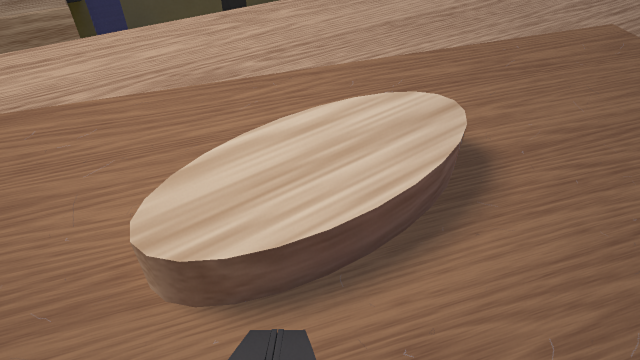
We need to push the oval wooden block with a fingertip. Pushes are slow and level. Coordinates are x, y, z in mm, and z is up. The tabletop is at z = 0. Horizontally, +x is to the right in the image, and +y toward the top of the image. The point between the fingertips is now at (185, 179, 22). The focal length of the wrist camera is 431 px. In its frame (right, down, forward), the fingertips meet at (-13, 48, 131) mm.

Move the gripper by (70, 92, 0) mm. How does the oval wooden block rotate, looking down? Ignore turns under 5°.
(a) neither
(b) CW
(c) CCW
c
